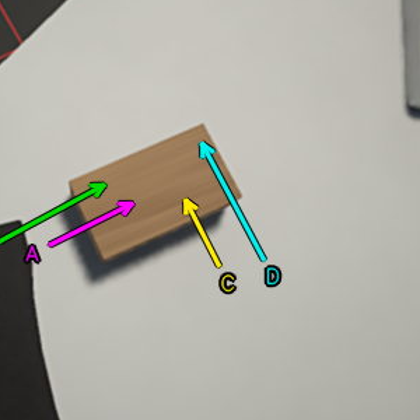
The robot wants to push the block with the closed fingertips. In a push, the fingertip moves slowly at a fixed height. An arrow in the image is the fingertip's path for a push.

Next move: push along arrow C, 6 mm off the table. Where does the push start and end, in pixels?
From (218, 265) to (185, 200)

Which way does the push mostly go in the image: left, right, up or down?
up

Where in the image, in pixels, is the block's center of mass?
(151, 195)

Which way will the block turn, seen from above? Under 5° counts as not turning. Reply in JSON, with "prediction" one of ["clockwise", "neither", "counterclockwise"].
{"prediction": "counterclockwise"}
